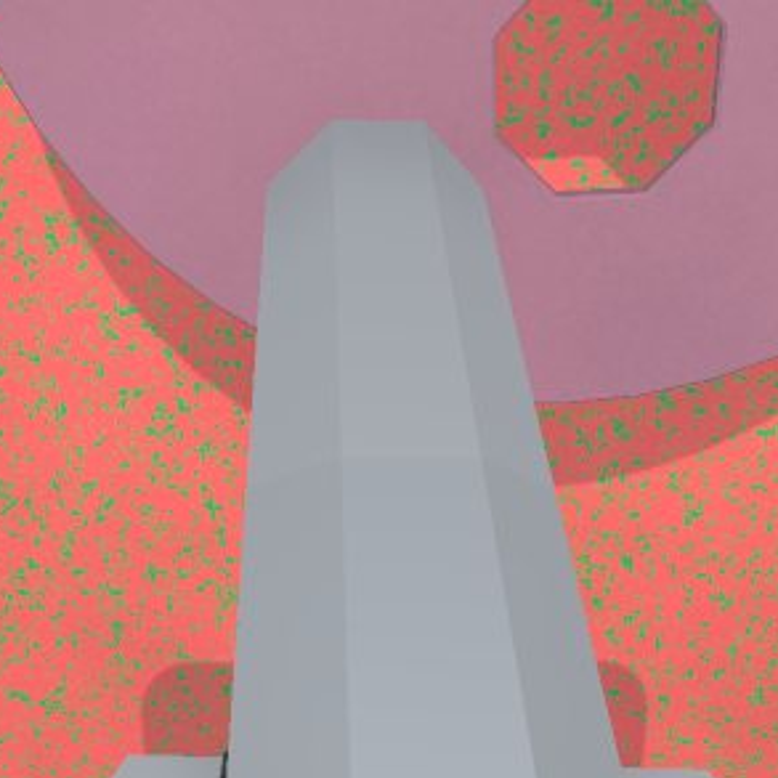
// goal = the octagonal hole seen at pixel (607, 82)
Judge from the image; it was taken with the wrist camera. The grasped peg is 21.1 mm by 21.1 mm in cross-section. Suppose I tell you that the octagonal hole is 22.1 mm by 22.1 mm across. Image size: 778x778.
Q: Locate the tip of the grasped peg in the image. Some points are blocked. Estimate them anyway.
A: (372, 228)

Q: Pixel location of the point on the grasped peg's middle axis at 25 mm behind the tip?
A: (380, 327)

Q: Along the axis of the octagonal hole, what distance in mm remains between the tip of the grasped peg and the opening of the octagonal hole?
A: Unclear when looking along the axis: roughly 0 to 16 mm. A look from the side would settle it.

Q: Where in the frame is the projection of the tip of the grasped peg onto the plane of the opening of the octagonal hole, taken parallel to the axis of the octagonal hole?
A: (373, 197)

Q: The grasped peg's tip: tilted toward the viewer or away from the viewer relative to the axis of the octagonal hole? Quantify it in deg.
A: toward, 2°

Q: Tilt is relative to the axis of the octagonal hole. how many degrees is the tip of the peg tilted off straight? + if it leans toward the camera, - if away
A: +2°

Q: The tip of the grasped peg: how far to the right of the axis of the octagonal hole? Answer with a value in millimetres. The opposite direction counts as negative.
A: -25.2

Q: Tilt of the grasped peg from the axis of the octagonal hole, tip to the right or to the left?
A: left

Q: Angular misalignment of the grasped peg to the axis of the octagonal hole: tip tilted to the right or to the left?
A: left

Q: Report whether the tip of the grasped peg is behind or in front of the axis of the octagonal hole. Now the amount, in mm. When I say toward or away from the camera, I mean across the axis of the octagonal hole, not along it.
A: behind, 5.5 mm
